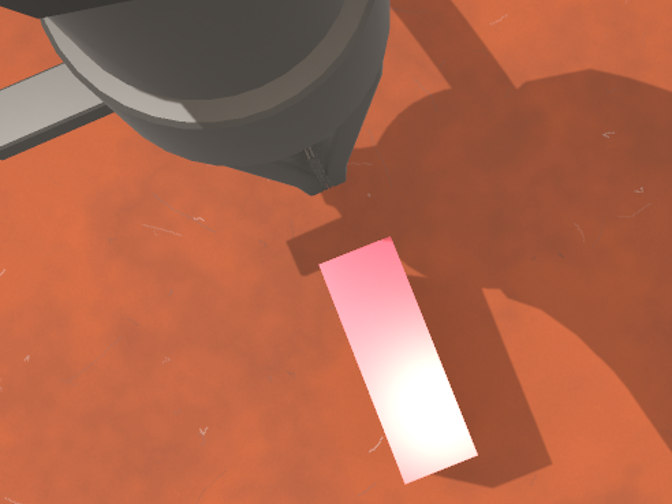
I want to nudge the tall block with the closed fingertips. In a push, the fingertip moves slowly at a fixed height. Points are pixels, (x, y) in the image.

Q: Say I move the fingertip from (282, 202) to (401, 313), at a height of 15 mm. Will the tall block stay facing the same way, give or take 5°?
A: No
